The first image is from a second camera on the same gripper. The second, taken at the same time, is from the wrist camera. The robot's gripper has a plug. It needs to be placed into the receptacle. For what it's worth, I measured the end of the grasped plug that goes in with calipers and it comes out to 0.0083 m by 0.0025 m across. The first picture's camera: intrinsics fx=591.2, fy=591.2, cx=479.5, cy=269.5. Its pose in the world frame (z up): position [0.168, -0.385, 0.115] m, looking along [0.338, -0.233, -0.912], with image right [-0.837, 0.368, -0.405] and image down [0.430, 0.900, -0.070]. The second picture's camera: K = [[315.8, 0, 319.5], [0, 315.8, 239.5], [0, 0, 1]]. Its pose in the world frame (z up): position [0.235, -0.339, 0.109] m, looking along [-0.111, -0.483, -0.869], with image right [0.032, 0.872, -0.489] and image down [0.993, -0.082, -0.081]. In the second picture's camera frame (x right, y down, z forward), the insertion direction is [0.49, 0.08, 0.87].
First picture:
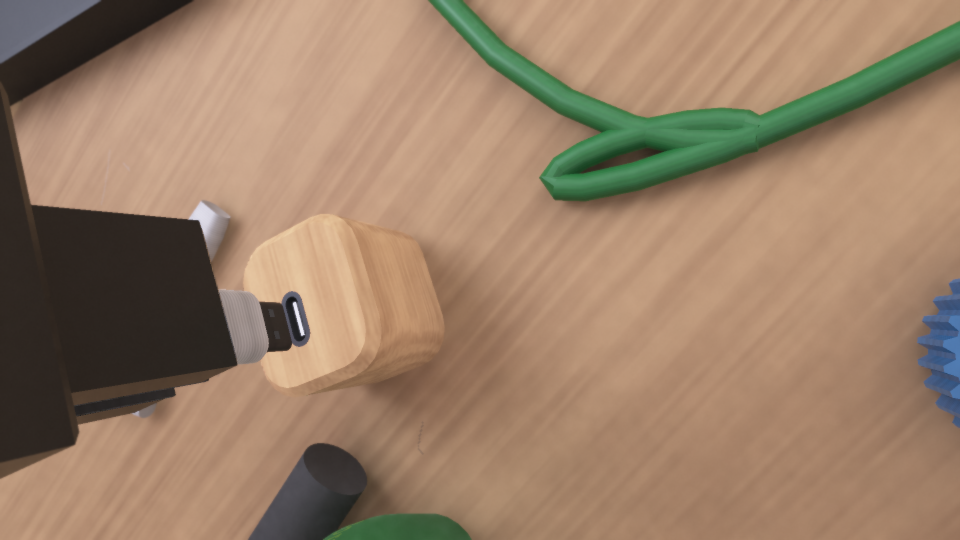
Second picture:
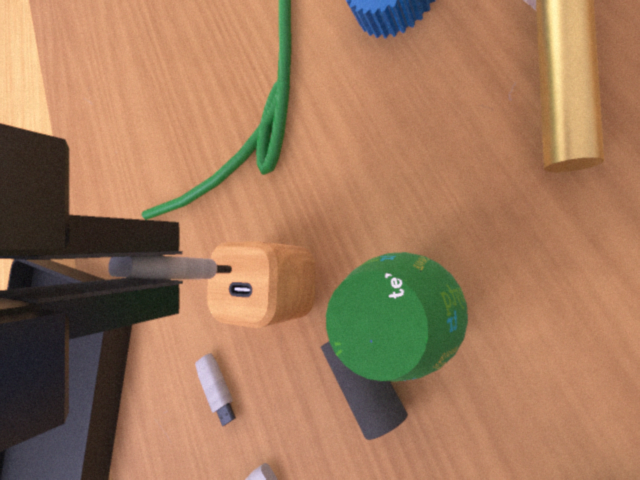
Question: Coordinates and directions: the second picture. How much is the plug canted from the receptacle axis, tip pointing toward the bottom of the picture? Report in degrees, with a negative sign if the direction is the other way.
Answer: 1

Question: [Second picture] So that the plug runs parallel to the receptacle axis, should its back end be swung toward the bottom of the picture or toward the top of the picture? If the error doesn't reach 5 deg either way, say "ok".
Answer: ok

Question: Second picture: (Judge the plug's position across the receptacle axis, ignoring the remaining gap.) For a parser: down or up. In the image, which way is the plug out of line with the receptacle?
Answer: up

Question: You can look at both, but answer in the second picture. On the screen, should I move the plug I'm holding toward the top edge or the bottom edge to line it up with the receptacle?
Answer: bottom

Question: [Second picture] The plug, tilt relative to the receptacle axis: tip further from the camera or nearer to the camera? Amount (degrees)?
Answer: 0 deg

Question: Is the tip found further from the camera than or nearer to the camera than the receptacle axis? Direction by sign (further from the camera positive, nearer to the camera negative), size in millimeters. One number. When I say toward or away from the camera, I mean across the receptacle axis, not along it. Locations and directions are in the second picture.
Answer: -4.3

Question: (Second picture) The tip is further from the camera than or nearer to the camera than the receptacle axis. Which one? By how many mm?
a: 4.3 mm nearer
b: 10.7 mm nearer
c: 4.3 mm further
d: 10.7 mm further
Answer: a
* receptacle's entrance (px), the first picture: [295, 318]
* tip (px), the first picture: [282, 326]
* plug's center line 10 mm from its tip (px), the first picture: [236, 326]
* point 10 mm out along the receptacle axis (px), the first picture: [256, 319]
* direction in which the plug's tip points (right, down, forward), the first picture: [0.39, 0.08, 0.92]
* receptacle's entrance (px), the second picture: [240, 289]
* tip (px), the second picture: [222, 269]
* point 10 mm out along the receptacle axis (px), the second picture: [217, 291]
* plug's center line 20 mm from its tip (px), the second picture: [161, 267]
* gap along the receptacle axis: 12.1 mm
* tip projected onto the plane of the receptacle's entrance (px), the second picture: [249, 269]
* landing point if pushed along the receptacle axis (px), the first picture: [329, 325]

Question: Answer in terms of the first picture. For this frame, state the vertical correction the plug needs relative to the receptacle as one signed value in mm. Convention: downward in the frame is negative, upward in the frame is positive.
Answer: +1.3 mm
